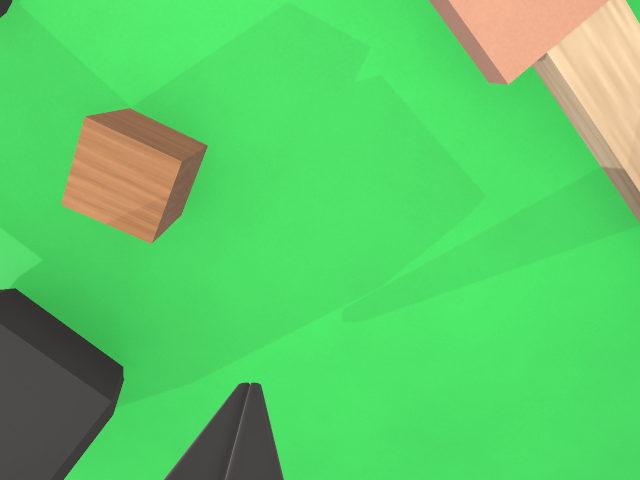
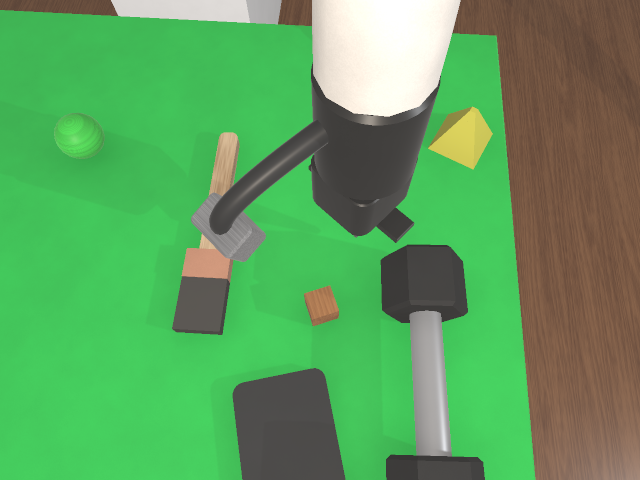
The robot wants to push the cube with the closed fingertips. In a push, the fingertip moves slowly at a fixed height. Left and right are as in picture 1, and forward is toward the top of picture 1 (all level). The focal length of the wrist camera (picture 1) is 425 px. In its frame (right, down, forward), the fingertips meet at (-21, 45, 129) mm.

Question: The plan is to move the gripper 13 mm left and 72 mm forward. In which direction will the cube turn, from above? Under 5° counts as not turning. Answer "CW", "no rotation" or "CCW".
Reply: CCW
